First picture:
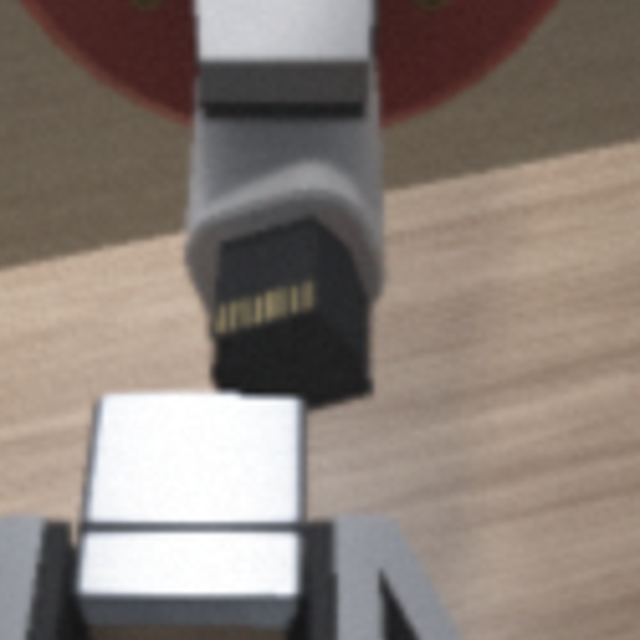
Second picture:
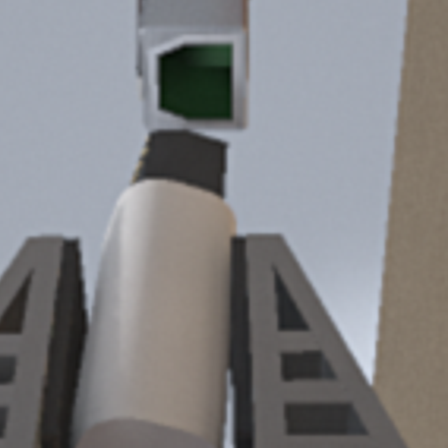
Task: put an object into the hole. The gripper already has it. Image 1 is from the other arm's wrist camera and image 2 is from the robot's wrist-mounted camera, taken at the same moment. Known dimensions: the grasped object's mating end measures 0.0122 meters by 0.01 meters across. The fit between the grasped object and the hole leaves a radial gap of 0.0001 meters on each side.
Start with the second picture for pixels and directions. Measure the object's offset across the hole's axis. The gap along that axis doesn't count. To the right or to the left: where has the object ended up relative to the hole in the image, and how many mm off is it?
To the left, 2 mm
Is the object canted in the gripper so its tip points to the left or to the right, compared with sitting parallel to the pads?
Right
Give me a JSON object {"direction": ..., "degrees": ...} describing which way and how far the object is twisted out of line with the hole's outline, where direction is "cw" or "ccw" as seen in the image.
{"direction": "cw", "degrees": 19}
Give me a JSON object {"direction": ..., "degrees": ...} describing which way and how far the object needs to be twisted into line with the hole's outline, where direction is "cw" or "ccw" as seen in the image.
{"direction": "ccw", "degrees": 19}
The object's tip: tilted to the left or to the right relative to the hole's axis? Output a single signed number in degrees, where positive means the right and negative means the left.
2
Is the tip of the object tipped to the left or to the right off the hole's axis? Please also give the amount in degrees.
Right, 2°
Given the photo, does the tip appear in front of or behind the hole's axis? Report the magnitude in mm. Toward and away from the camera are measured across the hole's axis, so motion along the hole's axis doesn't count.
Behind, 6 mm
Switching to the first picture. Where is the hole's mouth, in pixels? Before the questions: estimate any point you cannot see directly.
(202, 467)
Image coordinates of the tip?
(284, 371)
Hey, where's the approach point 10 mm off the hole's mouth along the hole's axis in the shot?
(207, 391)
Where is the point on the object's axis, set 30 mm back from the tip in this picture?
(287, 170)
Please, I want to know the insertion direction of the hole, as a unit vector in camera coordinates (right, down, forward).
[-0.01, 0.68, -0.73]
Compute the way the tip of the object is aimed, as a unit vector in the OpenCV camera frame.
[-0.01, 0.71, -0.71]
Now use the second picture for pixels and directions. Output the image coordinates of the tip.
(177, 165)
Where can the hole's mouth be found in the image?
(195, 82)
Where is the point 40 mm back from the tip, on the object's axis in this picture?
(151, 393)
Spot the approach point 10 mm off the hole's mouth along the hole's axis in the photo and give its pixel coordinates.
(193, 126)
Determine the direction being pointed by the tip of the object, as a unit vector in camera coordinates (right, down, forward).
[0.05, -0.68, 0.73]
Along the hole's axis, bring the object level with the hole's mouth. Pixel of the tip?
(179, 121)
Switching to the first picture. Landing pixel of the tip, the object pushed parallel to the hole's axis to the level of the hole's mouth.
(283, 445)
